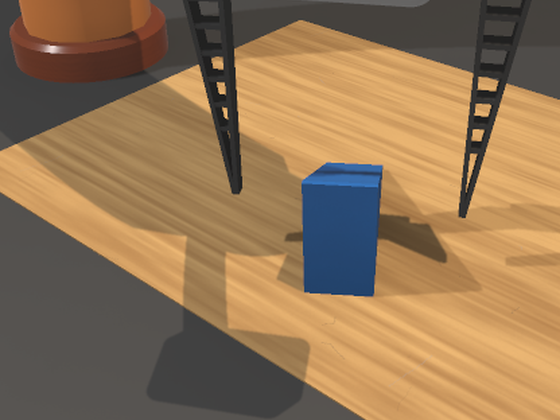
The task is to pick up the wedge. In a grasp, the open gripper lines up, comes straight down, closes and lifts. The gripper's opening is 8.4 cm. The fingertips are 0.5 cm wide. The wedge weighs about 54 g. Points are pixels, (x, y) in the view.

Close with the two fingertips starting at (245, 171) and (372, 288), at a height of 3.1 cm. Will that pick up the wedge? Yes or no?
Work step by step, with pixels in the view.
Way in: clear.
The fingers overlap it by 1.8 cm from their tips.
They only catch its edge, so the first finger pushes it aside.
Answer: No
